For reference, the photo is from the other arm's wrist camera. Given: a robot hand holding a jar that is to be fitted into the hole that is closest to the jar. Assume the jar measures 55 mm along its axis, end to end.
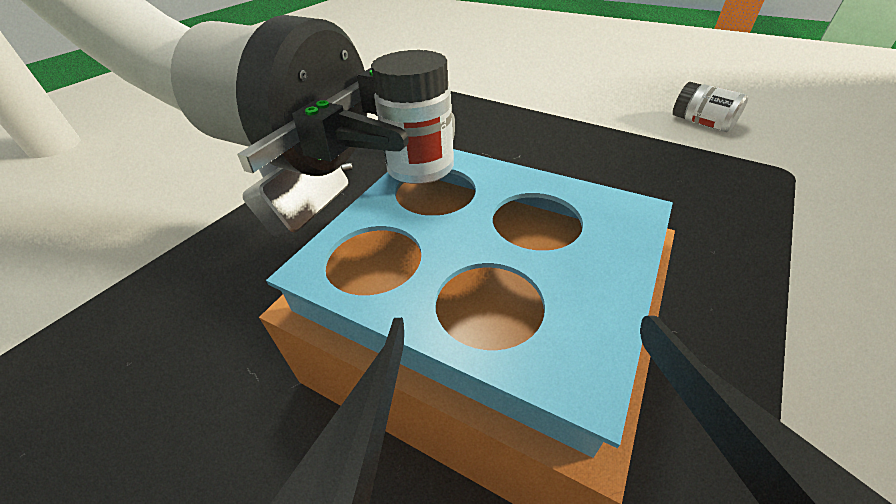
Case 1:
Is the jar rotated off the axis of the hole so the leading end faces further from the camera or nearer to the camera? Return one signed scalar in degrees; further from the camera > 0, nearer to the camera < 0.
-1
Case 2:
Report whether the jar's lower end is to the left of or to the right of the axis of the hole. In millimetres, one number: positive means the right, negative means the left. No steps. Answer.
-6.9
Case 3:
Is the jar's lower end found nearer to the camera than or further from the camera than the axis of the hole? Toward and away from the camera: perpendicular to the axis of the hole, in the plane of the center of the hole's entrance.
Further
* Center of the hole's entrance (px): x=435, y=189
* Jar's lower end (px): x=420, y=167
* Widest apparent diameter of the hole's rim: 81 px
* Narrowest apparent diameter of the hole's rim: 47 px
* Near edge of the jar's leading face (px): x=421, y=184
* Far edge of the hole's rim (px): x=433, y=167
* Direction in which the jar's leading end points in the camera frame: [0.04, 0.73, 0.68]
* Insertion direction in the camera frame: [0.03, 0.71, 0.70]
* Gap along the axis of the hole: 2.9 mm
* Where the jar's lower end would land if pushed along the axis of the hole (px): x=421, y=172
